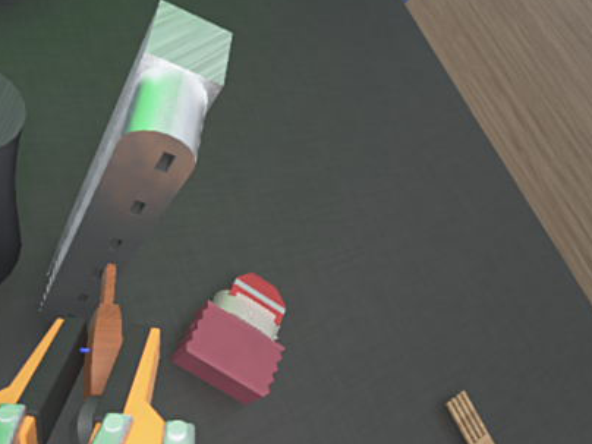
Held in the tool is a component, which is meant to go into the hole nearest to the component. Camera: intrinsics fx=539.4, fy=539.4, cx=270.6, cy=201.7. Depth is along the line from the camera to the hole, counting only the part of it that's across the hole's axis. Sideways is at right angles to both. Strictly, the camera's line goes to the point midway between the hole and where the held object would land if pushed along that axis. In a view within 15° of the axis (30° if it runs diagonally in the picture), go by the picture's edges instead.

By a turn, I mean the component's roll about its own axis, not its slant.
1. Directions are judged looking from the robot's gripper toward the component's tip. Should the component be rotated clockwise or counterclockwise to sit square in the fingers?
Counterclockwise
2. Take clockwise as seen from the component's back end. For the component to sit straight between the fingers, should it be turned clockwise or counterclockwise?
Counterclockwise
